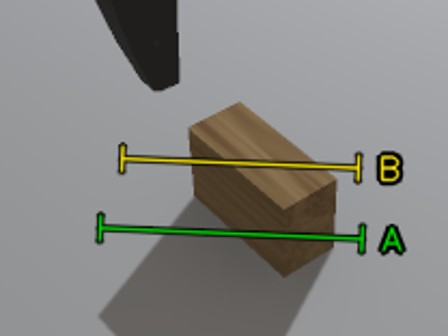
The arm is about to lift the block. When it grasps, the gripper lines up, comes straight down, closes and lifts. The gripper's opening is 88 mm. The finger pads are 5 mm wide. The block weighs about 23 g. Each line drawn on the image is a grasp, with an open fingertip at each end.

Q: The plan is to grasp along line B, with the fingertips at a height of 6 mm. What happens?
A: It slips out as the fingers close.
